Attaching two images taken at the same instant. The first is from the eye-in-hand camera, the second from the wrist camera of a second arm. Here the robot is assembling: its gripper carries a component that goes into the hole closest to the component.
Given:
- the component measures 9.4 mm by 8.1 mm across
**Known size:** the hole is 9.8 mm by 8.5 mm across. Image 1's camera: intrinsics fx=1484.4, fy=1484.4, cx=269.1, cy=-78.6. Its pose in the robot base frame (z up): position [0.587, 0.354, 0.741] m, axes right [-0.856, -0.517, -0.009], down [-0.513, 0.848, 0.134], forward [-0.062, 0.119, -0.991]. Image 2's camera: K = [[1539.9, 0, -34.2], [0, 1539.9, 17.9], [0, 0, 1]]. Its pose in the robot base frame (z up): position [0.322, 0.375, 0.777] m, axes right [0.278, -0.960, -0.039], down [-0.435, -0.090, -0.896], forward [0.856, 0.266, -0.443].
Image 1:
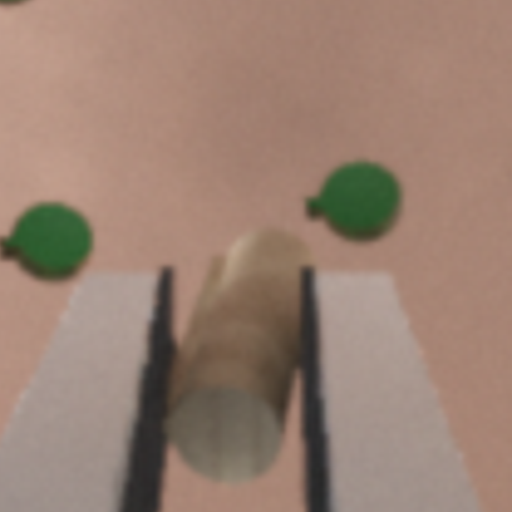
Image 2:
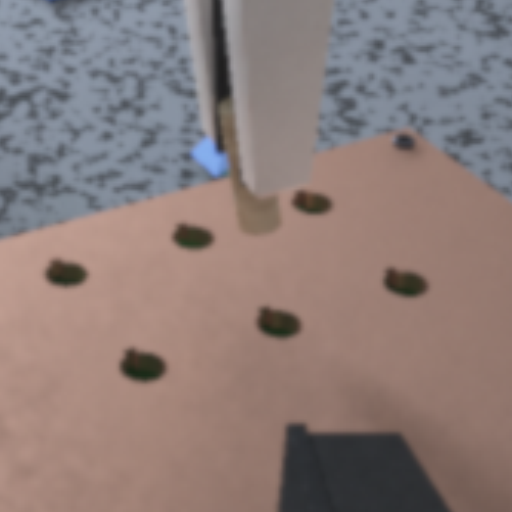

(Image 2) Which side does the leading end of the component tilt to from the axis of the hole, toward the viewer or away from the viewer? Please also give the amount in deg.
Toward, 4°

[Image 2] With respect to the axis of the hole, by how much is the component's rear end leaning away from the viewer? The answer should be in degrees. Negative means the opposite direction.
4
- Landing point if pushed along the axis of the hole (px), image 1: [274, 208]

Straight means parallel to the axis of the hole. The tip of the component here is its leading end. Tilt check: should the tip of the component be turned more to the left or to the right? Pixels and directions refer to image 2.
left

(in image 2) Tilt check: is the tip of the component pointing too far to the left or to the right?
right
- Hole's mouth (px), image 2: [278, 323]
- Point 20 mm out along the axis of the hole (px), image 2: [284, 233]
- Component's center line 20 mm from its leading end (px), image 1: [235, 401]
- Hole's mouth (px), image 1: [361, 202]
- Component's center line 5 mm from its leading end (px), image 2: [256, 200]
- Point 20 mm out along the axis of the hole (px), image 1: [373, 277]

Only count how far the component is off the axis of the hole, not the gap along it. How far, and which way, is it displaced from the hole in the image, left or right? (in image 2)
4.4 mm left
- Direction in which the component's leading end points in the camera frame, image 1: [0.14, -0.26, 0.95]

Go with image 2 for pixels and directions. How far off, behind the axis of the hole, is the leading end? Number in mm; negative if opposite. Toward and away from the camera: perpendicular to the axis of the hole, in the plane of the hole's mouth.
7.3

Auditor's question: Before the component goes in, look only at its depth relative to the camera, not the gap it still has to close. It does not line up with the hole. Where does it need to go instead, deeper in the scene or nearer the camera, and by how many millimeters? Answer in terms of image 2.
Nearer the camera, 7.3 mm
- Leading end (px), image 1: [273, 270]
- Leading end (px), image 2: [260, 224]
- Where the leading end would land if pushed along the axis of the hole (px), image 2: [255, 297]
